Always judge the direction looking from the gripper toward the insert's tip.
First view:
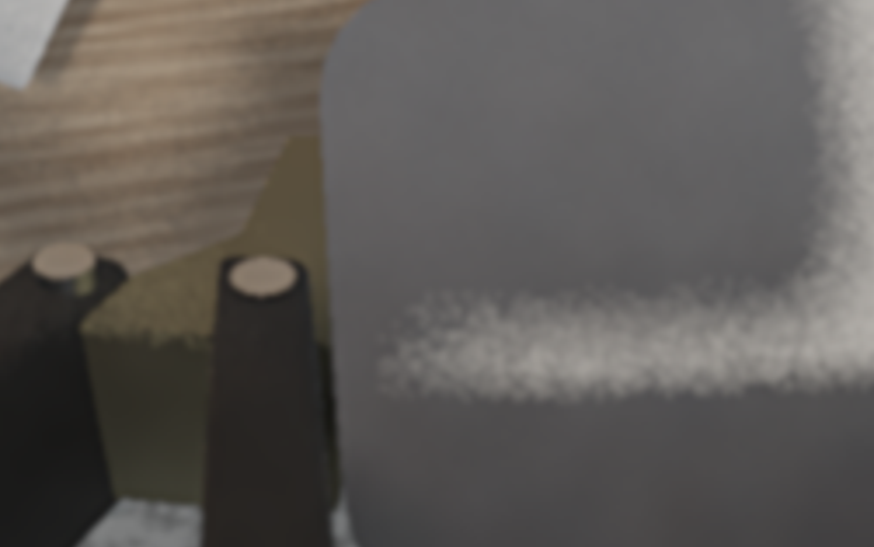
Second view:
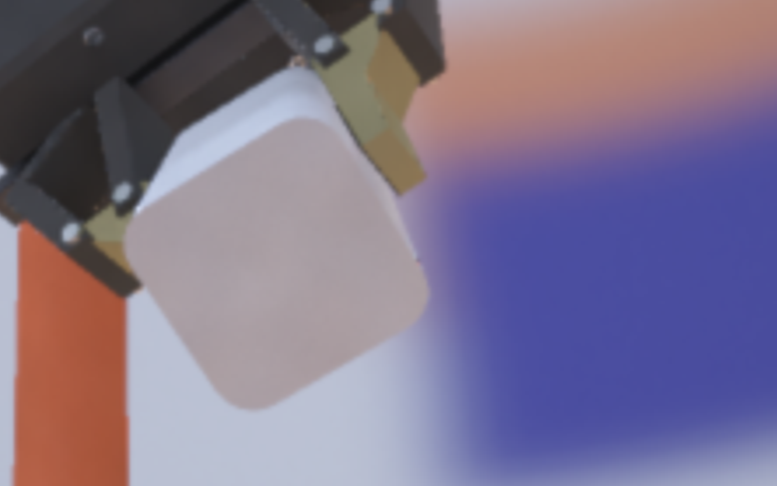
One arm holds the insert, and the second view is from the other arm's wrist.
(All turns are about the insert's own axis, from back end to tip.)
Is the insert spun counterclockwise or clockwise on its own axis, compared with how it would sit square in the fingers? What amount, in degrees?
4 degrees counterclockwise
